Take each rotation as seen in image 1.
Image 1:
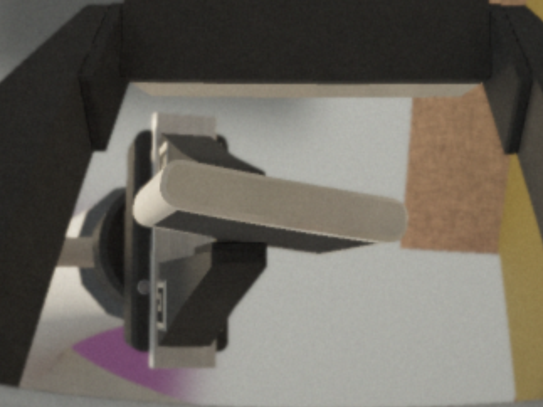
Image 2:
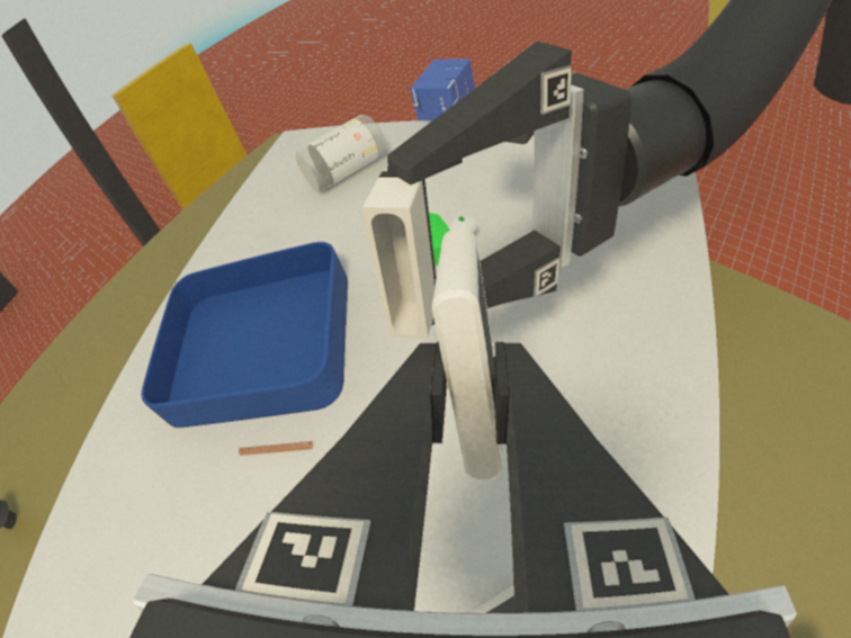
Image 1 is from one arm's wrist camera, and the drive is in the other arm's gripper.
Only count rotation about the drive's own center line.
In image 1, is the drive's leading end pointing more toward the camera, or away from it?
Toward

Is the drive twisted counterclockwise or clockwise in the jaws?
Clockwise

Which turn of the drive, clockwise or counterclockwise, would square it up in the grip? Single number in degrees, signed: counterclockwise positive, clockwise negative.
8.6
